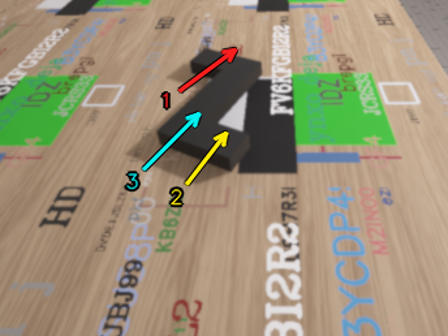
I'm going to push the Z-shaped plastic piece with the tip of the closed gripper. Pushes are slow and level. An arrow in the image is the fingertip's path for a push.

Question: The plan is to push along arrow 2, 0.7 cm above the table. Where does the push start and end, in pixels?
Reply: From (187, 183) to (225, 133)

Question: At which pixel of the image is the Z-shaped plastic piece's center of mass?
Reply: (216, 99)

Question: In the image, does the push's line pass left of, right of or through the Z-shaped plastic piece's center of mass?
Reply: Right of it

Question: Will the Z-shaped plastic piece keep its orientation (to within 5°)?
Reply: No.
